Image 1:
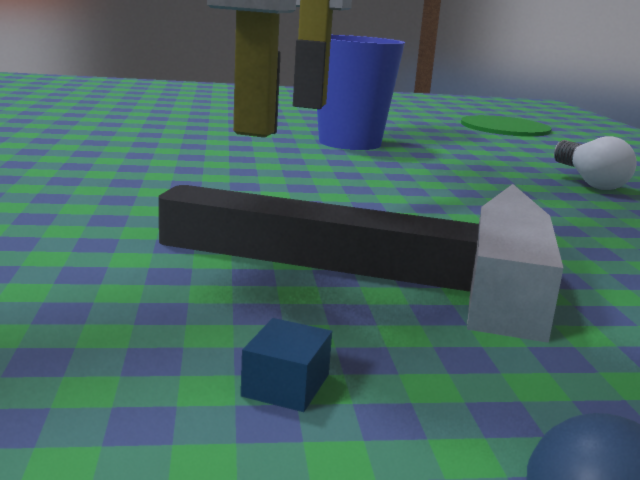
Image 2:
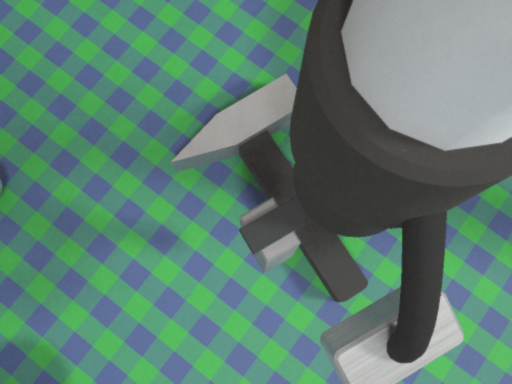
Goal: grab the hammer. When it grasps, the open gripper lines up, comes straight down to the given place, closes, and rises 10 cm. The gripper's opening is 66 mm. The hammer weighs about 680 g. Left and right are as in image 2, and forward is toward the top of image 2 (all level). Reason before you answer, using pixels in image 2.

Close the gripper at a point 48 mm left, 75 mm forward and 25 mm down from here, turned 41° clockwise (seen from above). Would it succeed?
Open fingertips: (210, 122) and (294, 137)
Their height above the table: 38 mm
Way in: clear.
Between the pads: nothing. They close 8 mm short of it.
Answer: No.
